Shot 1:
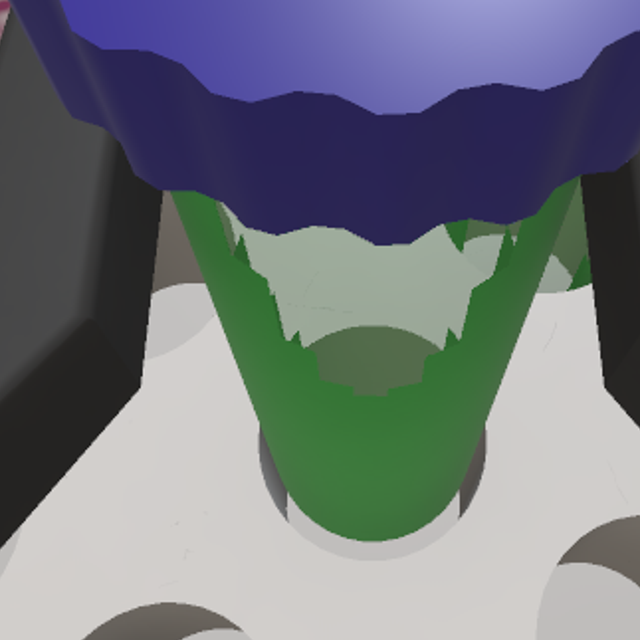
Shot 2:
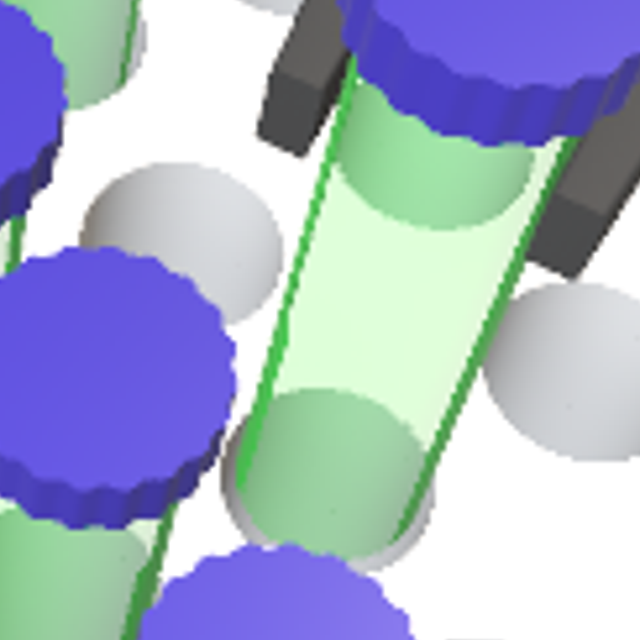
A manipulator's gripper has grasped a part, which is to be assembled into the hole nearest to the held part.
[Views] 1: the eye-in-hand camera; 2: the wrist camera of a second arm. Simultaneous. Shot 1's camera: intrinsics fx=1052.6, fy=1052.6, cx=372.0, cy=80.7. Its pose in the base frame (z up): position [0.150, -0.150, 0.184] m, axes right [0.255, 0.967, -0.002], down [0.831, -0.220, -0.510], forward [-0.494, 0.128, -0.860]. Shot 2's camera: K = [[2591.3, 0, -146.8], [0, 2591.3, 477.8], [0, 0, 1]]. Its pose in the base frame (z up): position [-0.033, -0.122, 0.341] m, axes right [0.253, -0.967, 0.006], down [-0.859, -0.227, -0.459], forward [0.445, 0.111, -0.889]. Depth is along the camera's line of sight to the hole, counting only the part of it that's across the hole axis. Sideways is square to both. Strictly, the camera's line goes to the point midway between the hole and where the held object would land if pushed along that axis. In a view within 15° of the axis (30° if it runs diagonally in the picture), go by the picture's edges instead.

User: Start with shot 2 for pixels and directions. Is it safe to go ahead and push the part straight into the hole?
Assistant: Yes. It's lined up and straight, so push it straight in.
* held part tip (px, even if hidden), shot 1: (372, 436)
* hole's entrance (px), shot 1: (372, 436)
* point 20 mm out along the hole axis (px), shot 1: (372, 392)
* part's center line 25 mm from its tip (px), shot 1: (372, 377)
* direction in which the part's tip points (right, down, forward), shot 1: [0.00, 0.52, 0.86]
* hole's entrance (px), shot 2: (327, 482)
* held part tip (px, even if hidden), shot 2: (327, 480)
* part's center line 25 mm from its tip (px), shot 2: (363, 382)
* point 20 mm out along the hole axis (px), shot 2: (356, 403)
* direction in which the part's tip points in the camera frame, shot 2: [0.00, 0.45, 0.89]
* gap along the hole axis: 0 mm
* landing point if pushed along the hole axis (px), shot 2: (327, 481)
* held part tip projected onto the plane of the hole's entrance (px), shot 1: (372, 437)
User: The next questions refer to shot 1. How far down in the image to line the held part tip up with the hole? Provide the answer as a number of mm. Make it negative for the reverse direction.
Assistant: 0
